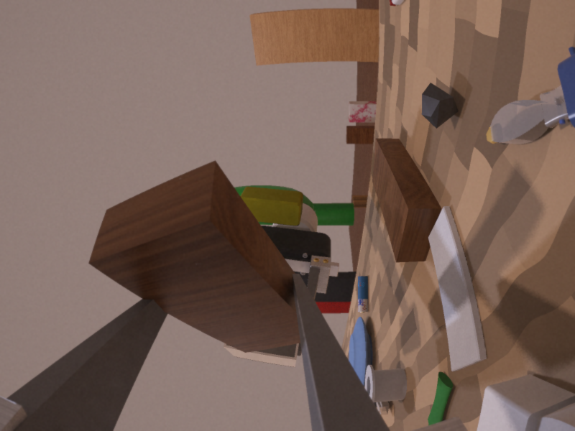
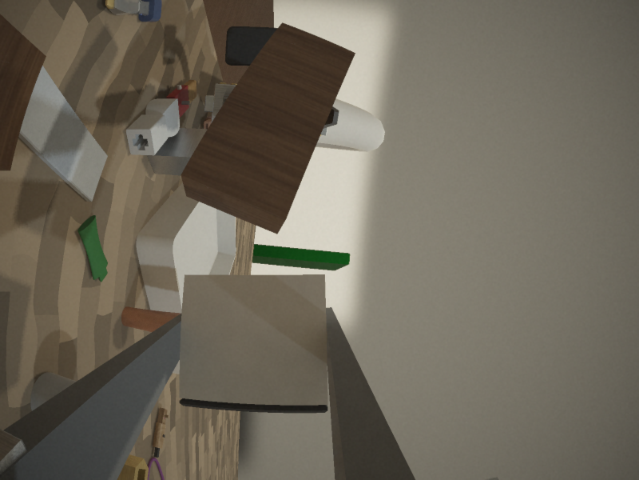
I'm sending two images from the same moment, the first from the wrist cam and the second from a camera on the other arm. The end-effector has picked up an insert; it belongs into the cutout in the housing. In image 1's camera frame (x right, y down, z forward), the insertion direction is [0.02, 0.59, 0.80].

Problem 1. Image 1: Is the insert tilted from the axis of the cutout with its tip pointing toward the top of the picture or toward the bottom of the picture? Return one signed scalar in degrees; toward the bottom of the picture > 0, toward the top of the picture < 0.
3
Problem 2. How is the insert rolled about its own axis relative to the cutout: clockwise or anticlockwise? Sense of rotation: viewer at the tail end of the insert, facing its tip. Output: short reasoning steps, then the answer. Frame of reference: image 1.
Across its tip, its midline runs from (244,335) to (318,319)
Matched to the cutout, that would run from (245,325) to (319,330)
So it's rolled about 16° anticlockwise
Answer: Anticlockwise
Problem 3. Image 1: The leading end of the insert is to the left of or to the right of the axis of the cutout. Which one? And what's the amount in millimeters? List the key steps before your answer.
Tip at (280,328), cutout at (262,335)
Gap along the axis ≈ 30.0 mm
Pushed straight in, it lands at (281,339)
Its miss has a component of 18.7 px to the right
Scale that way ≈ 1.62 px/mm
Offset = 18.7 / 1.62 = 11.5 mm
Answer: 11.5 mm right
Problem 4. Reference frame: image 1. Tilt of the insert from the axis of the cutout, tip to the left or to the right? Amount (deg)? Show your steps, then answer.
Tip at (280,328)
50 mm back along its center line: (234,292)
If it were straight, that would be at (276,295)
The difference has a component of 43.3 px to the left
At about 2.66 px/mm, that's 43.3 / 2.66 = 16.3 mm
Its tail end leans asin(16.3 / 50) = 19° that way, so its tip points to the right
Answer: 19° right
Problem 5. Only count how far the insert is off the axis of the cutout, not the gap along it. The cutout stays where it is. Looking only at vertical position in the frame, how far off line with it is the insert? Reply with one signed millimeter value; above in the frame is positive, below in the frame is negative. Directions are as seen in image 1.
-2.5 mm
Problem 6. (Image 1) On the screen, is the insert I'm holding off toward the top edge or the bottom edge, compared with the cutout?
bottom
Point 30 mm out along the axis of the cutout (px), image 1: (258,323)
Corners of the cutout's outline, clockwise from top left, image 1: (233,314), (299,324), (294,357), (226,345)
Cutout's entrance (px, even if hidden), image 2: (258,283)
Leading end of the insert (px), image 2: (231,206)
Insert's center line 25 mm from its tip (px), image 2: (256,155)
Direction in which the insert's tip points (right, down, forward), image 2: [-0.31, 0.89, -0.33]
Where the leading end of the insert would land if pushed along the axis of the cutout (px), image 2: (226,283)
